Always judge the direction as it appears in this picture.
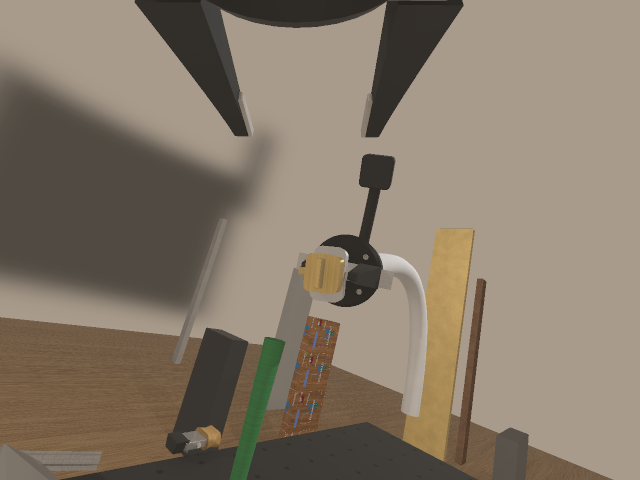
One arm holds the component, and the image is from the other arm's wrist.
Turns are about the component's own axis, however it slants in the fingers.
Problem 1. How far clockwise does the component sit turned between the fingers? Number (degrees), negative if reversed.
-6
